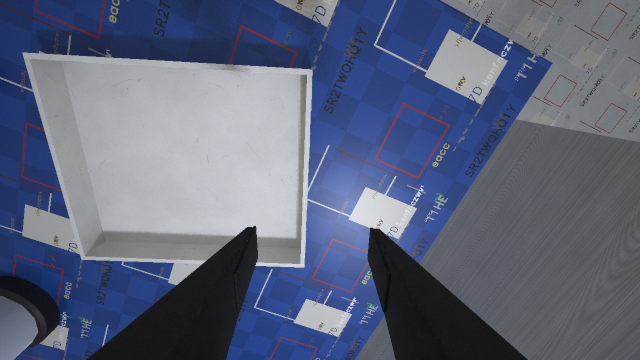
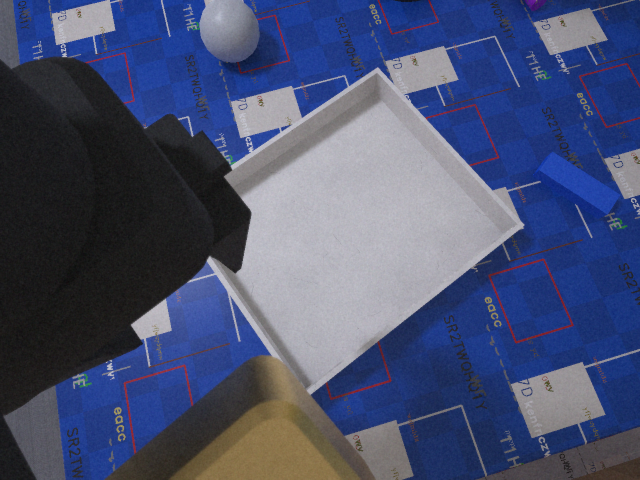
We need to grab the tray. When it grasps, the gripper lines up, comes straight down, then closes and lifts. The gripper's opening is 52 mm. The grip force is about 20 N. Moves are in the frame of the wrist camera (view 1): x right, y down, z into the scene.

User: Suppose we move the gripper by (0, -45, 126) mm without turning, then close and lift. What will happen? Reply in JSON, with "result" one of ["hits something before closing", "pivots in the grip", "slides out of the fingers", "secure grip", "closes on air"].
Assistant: {"result": "secure grip"}

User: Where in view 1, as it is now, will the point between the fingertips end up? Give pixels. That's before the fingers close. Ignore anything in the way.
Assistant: (316, 162)

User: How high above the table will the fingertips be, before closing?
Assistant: 9 mm

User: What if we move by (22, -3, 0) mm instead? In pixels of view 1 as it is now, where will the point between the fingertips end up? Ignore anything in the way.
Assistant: (360, 236)

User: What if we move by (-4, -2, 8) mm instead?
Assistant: (305, 235)

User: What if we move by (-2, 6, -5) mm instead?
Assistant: (309, 259)

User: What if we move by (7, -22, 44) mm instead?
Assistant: (326, 190)

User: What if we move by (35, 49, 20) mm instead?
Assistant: (378, 325)

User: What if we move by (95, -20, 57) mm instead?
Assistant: (455, 193)
